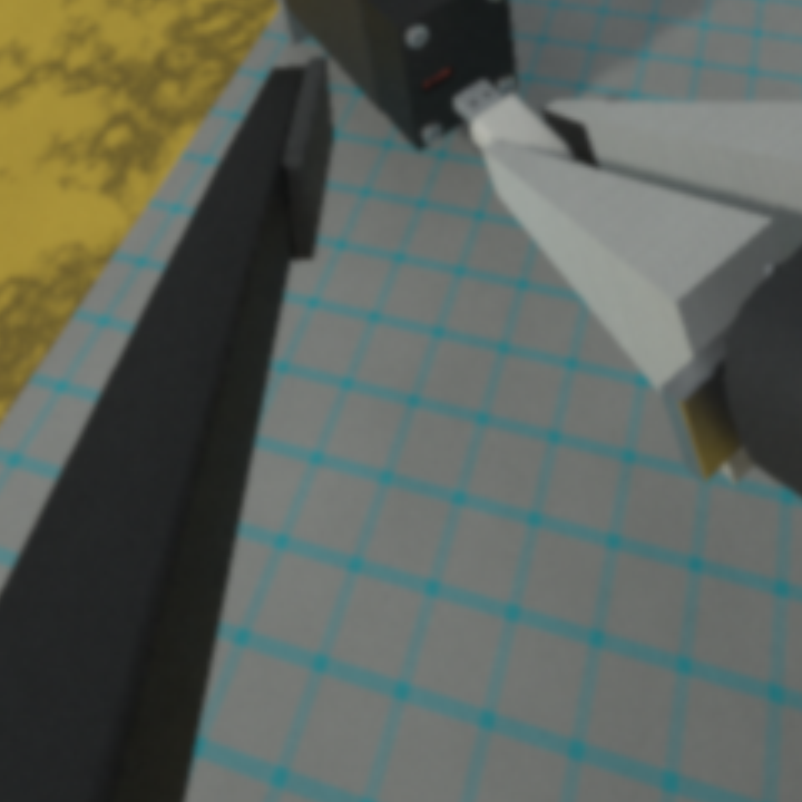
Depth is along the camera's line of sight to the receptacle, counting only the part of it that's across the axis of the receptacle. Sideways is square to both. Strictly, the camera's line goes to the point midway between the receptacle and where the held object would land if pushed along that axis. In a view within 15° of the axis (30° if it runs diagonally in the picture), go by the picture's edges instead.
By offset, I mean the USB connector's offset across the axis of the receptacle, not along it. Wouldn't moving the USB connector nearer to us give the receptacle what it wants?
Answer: Yes
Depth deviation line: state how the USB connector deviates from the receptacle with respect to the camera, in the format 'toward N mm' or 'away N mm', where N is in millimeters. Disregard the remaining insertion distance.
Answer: away 4.2 mm
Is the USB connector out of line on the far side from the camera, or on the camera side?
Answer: On the far side from the camera, 4.2 mm.
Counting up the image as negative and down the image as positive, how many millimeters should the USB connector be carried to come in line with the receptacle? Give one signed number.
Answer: +3.8 mm
